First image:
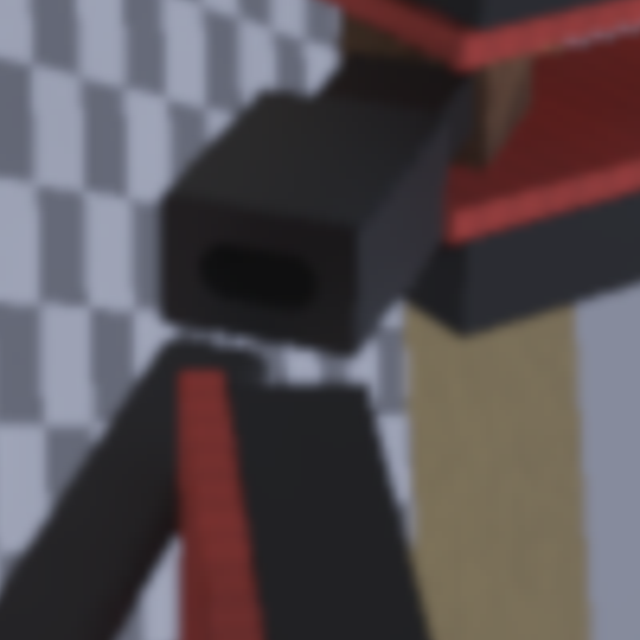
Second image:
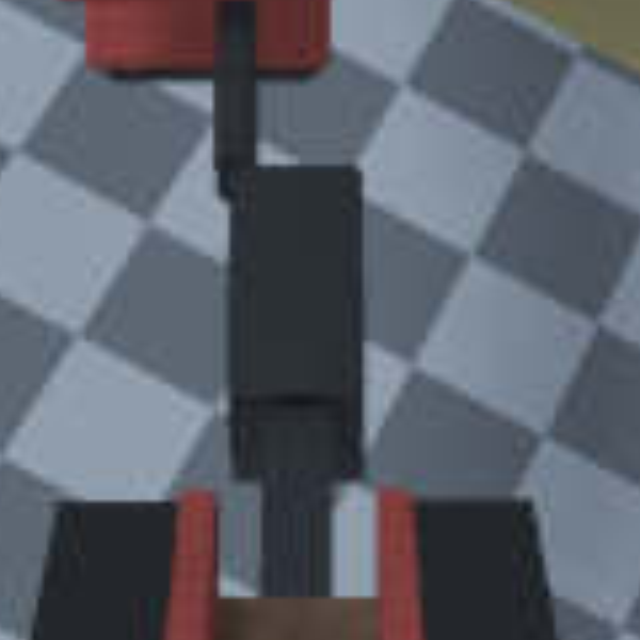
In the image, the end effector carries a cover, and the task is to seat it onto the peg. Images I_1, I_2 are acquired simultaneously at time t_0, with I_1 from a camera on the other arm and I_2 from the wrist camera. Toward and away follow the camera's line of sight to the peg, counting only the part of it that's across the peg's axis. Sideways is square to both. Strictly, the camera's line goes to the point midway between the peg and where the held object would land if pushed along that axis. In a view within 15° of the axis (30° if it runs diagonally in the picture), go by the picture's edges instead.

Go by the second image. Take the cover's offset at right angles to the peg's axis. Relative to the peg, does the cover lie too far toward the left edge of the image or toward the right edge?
It lies too far toward the right edge.
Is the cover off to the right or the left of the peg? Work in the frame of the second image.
It's off to the right.
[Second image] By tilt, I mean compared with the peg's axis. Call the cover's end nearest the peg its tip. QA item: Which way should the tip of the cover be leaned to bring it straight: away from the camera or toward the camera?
The tip should be leaned 4° toward the camera.
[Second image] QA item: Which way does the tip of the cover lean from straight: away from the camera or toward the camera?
The tip leans 4° away from the camera.
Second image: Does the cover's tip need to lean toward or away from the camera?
It needs to lean toward the camera.
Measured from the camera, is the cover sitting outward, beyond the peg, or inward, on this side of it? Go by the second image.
Inward
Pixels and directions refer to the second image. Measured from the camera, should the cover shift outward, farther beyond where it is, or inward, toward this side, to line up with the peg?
Outward
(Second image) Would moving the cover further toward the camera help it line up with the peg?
No
